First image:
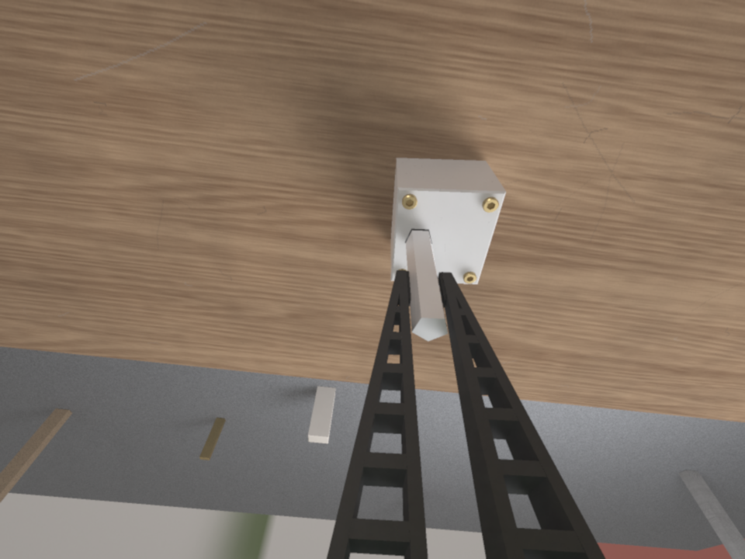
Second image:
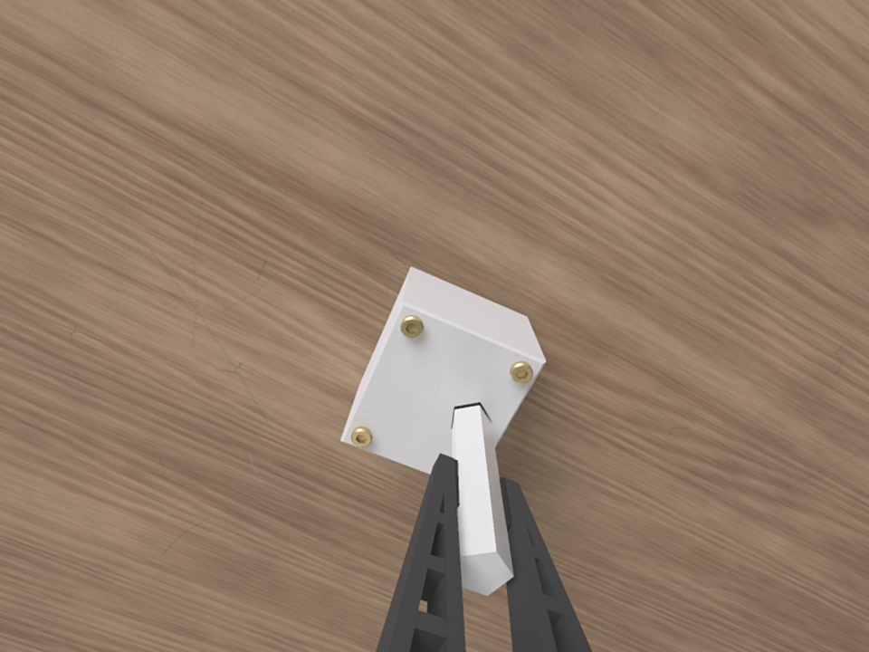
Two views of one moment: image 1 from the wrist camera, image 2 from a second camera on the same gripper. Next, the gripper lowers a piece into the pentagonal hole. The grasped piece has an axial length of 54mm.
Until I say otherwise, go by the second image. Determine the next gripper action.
It's lined up and straight, so slide it straight in.
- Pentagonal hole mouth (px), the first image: (418, 239)
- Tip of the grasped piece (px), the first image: (419, 240)
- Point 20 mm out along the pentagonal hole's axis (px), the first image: (422, 265)
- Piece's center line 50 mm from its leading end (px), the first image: (429, 319)
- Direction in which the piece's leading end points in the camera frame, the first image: [0.04, -0.64, 0.77]
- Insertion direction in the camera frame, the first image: [0.04, -0.64, 0.77]
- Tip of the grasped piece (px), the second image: (470, 422)
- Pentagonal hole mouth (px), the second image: (470, 419)
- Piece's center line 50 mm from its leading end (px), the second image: (480, 556)
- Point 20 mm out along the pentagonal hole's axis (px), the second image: (473, 461)
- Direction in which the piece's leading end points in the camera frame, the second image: [0.03, -0.38, 0.93]
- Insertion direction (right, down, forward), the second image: [0.02, -0.38, 0.93]
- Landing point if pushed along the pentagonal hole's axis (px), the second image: (470, 420)
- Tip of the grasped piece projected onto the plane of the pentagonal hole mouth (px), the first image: (418, 239)
